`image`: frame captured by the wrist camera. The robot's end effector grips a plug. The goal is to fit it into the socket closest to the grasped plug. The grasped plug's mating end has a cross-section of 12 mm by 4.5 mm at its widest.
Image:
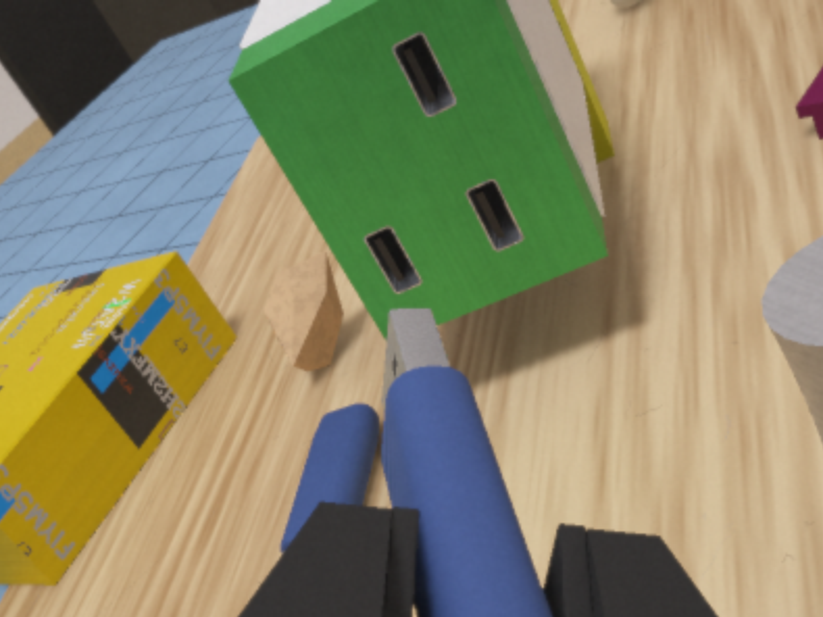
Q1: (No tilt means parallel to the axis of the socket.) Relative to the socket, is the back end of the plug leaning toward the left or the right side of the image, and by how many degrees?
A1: Toward the right side, 12 degrees

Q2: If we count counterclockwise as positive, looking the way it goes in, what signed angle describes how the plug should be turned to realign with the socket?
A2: 32°

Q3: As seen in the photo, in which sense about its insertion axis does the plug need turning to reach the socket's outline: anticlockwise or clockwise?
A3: anticlockwise

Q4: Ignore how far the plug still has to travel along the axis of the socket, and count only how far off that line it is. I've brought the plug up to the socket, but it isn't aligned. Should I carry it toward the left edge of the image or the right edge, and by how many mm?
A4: The left edge, 1.3 mm

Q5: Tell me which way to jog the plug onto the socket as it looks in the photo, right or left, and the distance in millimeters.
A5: Left, 1.3 millimeters

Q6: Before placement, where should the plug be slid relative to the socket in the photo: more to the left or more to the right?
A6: It should be slid more to the left.

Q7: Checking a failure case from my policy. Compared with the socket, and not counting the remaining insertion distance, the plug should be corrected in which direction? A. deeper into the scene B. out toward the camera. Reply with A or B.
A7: A

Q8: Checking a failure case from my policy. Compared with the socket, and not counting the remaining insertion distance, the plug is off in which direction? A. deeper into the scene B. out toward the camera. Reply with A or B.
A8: B
